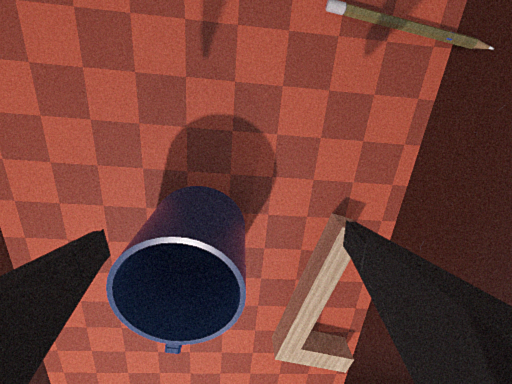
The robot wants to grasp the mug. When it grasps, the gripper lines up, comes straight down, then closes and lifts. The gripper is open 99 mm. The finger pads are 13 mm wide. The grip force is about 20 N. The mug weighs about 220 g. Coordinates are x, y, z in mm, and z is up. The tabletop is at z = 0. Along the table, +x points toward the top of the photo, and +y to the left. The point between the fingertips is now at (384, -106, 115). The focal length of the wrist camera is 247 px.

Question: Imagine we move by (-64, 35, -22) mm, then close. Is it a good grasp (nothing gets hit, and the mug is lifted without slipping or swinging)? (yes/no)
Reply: no

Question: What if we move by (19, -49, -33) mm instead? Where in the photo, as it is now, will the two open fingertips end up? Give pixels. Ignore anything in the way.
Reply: (228, 174) and (414, 168)

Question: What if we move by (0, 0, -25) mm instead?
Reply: (132, 215) and (325, 208)
